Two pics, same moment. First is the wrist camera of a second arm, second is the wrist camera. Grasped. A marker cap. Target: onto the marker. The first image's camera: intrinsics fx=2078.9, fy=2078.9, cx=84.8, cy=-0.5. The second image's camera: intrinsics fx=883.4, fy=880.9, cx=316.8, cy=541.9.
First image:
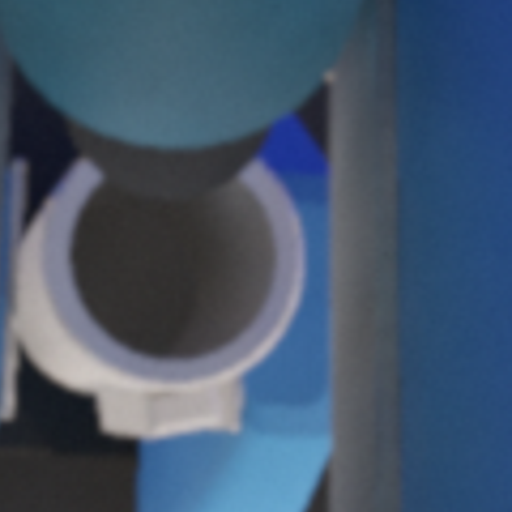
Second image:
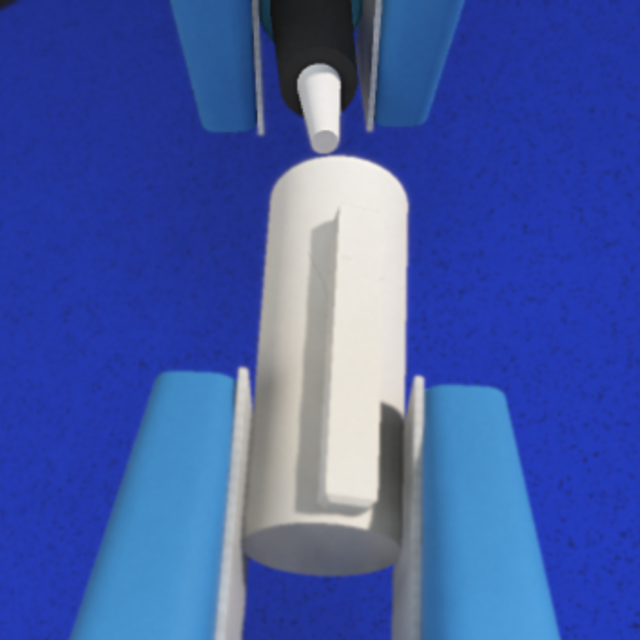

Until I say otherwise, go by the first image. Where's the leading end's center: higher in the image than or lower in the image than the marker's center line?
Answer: lower

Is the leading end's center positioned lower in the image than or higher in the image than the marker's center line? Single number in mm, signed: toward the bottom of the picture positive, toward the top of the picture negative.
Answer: 1.9

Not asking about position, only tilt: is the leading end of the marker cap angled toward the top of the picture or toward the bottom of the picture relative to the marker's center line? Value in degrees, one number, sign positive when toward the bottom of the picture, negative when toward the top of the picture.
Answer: 9

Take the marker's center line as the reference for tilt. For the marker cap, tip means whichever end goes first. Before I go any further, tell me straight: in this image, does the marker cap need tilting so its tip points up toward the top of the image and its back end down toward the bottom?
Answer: Yes

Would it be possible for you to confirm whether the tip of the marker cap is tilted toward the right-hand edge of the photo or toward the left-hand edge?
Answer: It is tilted toward the right-hand edge.

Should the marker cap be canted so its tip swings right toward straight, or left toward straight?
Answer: Left
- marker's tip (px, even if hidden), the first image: [167, 158]
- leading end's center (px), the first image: [173, 255]
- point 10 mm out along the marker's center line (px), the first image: [164, 209]
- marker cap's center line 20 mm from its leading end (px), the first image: [133, 277]
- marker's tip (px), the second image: [324, 142]
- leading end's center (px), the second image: [338, 205]
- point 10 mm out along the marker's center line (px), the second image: [331, 206]
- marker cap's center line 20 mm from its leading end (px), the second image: [330, 379]
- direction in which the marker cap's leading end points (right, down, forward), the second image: [0.05, -0.94, 0.34]
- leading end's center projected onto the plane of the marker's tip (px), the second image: [330, 126]
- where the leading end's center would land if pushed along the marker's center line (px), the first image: [177, 197]

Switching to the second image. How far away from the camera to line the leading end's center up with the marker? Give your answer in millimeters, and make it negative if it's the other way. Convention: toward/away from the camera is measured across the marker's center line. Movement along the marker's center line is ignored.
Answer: 1.8

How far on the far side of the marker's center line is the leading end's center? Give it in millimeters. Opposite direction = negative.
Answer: -1.8
